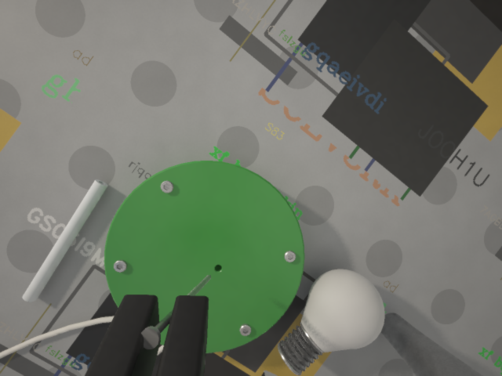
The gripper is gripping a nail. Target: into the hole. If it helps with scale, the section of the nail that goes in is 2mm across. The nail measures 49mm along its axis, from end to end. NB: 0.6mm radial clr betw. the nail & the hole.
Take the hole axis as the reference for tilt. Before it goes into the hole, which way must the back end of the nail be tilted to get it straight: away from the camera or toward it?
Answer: The back end must be tilted 7° away from the camera.
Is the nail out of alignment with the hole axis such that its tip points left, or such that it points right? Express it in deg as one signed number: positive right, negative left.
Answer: 13
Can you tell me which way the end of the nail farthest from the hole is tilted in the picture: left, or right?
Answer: Left
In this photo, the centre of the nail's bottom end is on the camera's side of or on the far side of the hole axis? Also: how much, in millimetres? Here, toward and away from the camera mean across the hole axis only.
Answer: 3 mm to the camera's side
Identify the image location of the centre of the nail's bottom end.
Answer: (210, 275)
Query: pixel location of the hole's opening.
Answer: (218, 268)
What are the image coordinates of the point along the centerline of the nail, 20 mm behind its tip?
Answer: (194, 292)
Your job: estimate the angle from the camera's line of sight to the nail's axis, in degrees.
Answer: 21
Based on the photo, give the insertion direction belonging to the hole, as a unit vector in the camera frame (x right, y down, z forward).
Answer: [-0.09, -0.08, 0.99]
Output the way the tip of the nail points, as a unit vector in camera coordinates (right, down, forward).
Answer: [0.11, 0.06, 0.99]
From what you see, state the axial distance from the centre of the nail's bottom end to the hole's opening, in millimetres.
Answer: 15
